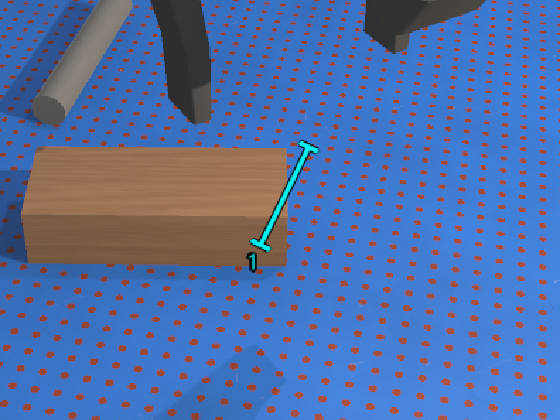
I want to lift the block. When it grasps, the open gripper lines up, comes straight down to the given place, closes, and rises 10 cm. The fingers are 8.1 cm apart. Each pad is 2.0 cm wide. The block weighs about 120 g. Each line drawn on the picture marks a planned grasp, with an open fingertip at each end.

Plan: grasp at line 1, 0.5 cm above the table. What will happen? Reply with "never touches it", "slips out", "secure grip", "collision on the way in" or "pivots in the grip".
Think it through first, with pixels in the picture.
Open fingertips: (260, 245) and (308, 147)
Way in: a finger hits the block at (240, 201).
Answer: collision on the way in
